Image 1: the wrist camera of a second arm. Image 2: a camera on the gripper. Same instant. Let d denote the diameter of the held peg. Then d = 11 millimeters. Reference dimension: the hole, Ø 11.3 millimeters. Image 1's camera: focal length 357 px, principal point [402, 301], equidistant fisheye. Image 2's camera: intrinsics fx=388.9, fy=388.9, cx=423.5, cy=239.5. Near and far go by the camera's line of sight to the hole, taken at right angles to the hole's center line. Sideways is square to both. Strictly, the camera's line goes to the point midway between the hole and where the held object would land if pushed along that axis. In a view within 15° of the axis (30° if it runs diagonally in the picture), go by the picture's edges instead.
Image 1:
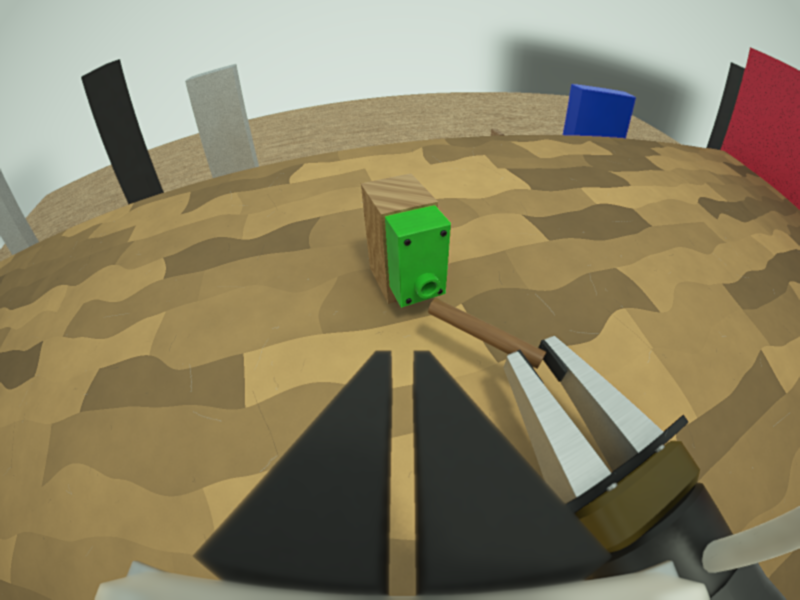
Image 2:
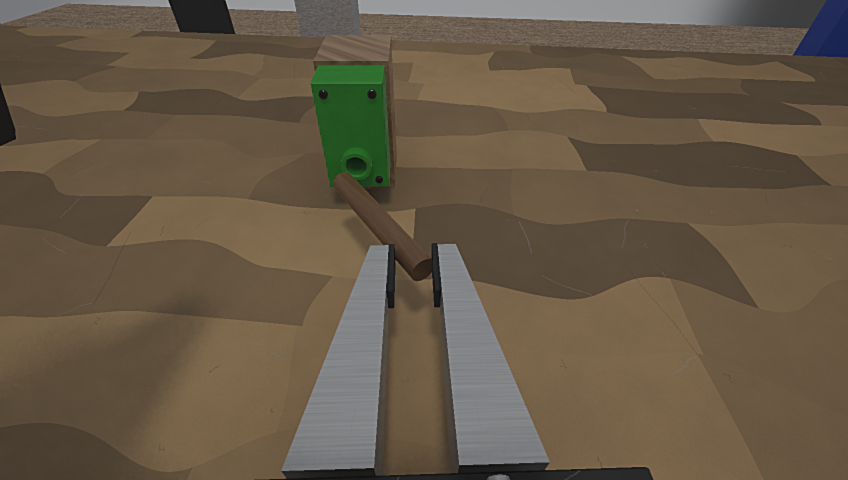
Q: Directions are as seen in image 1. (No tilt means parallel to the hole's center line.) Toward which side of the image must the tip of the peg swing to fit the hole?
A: Right
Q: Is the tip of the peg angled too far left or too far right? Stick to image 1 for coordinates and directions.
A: Too far left
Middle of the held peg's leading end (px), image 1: [433, 306]
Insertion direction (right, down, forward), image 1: [-0.37, -0.67, 0.65]
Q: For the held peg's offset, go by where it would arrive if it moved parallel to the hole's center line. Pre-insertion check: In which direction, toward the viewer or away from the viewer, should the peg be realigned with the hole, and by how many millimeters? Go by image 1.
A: Away from the viewer, 3.4 mm
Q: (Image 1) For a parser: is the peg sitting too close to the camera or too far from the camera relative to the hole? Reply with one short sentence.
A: It is too close to the camera.
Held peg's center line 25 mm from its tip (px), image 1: [467, 323]
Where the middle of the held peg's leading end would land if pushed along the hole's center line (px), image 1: [422, 289]
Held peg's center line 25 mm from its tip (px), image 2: [365, 206]
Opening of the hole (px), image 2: [356, 167]
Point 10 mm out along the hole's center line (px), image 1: [435, 299]
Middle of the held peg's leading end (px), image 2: [343, 181]
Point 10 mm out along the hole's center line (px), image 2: [354, 177]
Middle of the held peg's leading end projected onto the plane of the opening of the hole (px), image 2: [346, 164]
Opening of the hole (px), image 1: [429, 289]
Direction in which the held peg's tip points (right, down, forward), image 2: [-0.55, -0.56, 0.62]
